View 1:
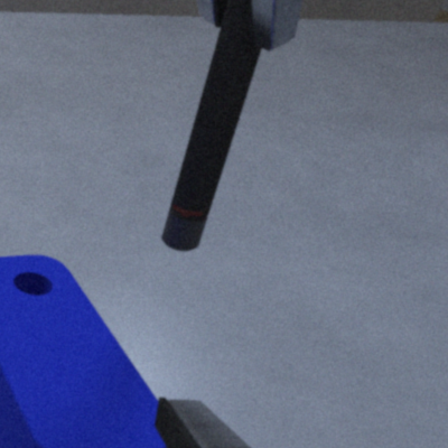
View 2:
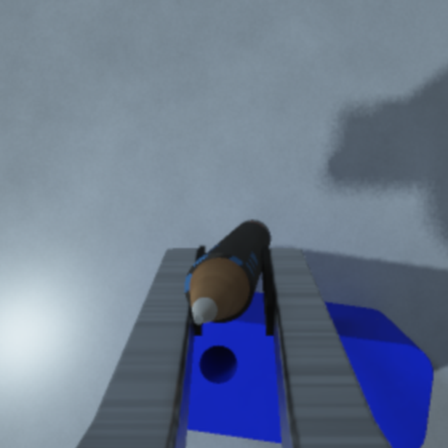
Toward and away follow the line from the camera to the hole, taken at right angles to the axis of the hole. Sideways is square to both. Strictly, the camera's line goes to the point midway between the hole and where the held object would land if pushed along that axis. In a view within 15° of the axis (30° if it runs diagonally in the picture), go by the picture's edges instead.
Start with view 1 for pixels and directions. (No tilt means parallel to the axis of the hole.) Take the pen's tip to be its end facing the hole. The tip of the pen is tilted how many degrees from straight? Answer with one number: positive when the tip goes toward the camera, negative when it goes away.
+3°

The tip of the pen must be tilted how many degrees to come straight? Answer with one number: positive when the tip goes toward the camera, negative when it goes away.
-3°

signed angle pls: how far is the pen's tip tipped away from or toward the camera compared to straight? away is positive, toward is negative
-3°

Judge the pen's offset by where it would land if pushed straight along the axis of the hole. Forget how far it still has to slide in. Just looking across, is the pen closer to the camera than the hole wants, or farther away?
farther away

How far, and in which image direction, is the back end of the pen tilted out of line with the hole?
2° to the left

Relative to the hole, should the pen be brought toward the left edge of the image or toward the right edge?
It should be brought toward the left edge.

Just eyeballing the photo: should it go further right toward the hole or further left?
It should go further left.

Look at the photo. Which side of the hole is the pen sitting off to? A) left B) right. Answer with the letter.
B
